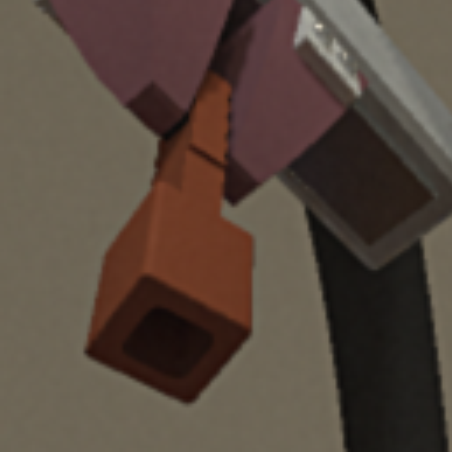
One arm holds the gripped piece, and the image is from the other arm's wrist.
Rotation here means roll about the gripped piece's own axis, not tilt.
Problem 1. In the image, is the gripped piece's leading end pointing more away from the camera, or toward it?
toward
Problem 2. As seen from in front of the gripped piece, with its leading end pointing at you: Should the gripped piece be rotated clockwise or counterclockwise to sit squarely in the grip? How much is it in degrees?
12° clockwise
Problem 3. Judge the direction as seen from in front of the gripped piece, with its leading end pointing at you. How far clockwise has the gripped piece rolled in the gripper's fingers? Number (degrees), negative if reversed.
-12
